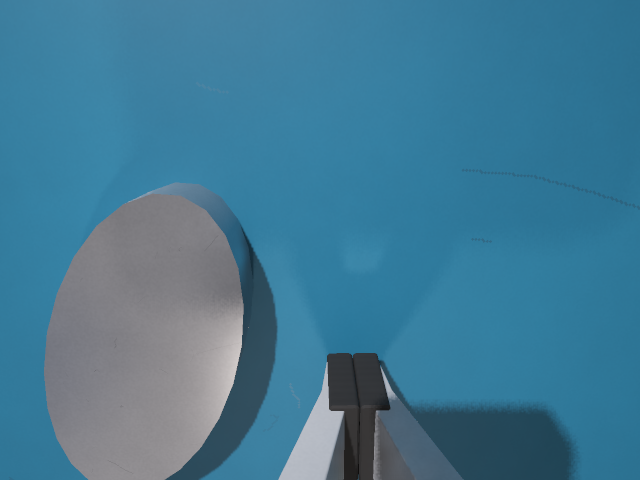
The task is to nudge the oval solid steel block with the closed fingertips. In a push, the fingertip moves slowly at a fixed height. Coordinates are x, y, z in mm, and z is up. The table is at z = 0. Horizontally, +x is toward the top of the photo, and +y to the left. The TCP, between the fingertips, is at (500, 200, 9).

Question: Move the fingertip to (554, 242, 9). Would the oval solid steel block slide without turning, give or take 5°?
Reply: No

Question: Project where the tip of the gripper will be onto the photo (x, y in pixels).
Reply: (201, 217)
